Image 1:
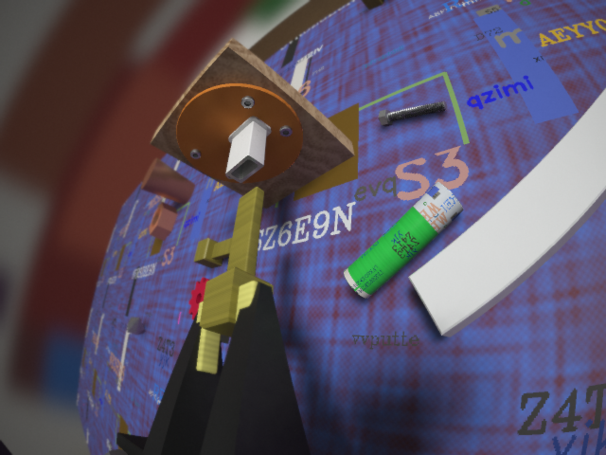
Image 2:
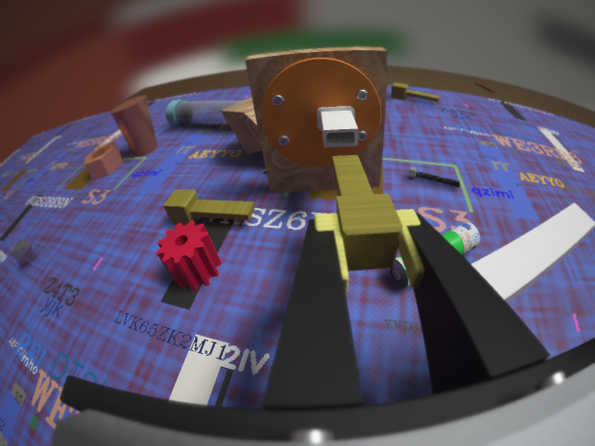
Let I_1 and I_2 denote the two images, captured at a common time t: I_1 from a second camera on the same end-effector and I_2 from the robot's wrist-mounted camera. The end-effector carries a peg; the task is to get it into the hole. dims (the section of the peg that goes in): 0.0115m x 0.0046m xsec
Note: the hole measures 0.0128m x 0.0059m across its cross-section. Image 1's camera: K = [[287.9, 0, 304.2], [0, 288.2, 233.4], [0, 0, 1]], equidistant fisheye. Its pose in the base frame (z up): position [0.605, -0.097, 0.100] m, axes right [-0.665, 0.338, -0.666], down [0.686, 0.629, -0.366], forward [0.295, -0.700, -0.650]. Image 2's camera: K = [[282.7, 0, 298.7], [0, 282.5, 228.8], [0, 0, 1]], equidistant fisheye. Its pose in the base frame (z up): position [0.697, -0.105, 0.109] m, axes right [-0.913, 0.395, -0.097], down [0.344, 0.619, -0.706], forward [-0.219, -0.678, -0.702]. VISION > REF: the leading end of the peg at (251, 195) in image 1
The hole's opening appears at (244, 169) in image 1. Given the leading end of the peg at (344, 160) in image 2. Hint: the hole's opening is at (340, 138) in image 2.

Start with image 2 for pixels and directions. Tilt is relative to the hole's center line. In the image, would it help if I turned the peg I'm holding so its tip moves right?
Yes

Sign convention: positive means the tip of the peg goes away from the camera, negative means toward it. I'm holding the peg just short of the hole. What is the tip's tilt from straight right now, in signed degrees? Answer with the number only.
4

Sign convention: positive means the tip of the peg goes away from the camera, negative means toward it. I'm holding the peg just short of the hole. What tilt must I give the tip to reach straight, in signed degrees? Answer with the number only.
-4

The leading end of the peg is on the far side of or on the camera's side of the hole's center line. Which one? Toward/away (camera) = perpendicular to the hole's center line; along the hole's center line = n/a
far side
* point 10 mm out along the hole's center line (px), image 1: (241, 187)
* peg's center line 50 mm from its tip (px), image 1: (235, 313)
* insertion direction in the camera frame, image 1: [-0.03, -0.86, 0.52]
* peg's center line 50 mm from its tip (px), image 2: (367, 238)
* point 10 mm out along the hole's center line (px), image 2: (343, 148)
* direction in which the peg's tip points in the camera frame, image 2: [0.00, -0.65, 0.76]
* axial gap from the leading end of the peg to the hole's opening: 11.7 mm
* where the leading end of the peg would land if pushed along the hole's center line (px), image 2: (342, 147)
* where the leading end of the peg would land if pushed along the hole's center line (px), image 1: (253, 174)
